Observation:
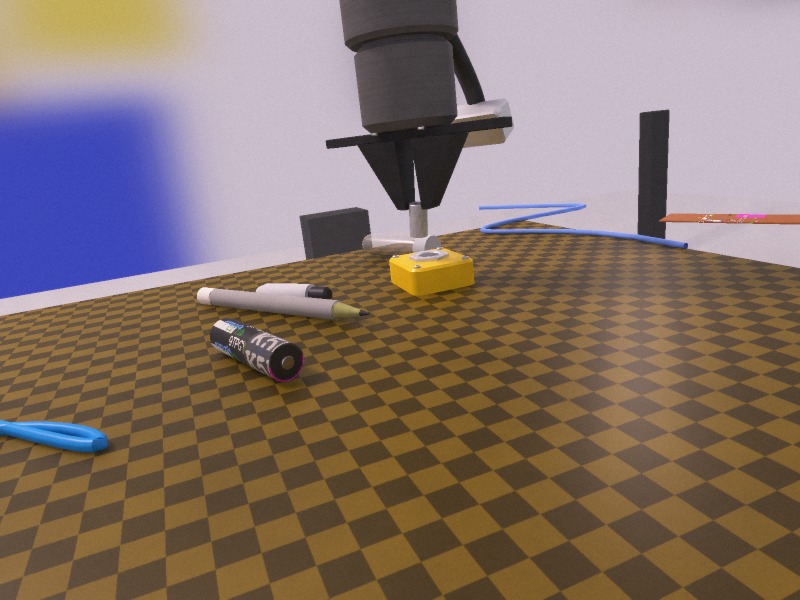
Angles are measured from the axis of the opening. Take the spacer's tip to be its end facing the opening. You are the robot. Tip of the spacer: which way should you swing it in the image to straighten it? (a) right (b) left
a

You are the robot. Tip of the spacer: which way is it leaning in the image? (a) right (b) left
b

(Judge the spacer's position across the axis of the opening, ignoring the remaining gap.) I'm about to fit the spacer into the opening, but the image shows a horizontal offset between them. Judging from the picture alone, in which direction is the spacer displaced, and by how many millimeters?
Left, 5.5 mm.

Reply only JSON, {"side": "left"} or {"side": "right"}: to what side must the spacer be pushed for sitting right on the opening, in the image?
{"side": "right"}
